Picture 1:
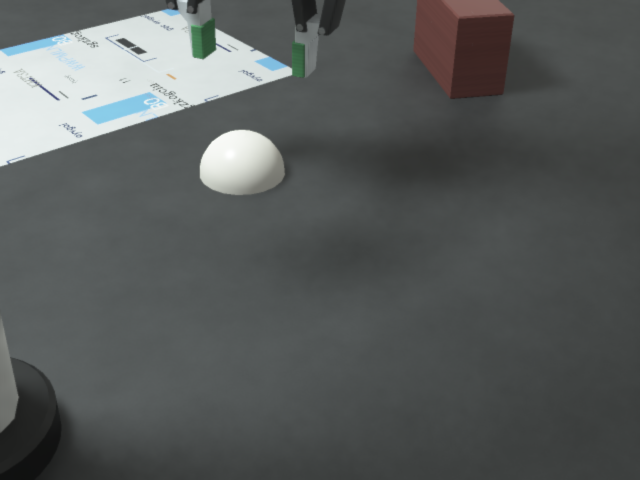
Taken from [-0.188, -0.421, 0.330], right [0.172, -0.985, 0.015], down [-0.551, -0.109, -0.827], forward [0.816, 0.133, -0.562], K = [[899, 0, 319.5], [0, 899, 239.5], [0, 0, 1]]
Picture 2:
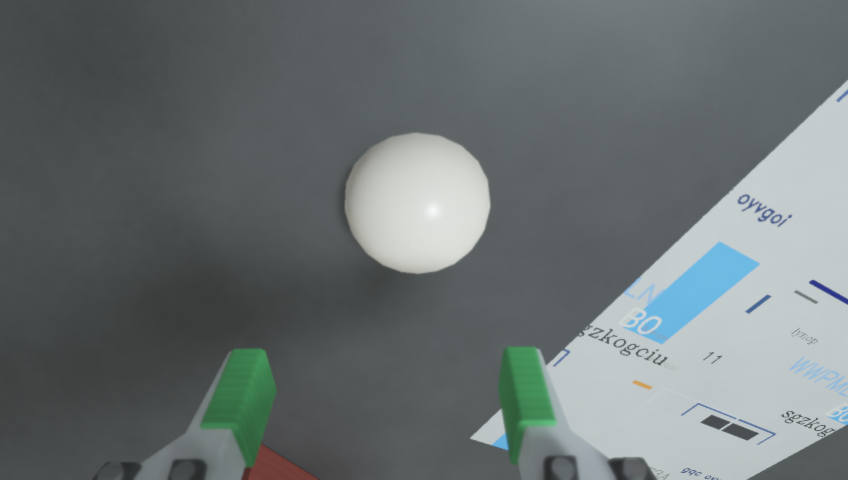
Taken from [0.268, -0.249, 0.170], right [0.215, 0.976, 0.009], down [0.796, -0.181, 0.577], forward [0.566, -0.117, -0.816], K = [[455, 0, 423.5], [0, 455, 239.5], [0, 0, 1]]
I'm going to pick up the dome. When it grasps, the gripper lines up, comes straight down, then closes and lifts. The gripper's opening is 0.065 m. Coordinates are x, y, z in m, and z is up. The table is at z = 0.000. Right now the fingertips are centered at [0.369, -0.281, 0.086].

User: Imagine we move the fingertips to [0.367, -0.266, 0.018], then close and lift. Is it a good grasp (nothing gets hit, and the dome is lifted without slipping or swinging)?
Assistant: No

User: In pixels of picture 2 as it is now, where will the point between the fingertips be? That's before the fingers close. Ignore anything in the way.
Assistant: [432, 223]
